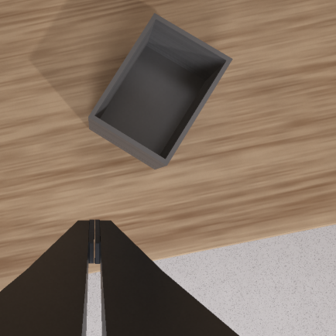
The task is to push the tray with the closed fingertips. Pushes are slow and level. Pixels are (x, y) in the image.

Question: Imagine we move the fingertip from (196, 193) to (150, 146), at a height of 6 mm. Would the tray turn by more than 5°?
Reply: Yes
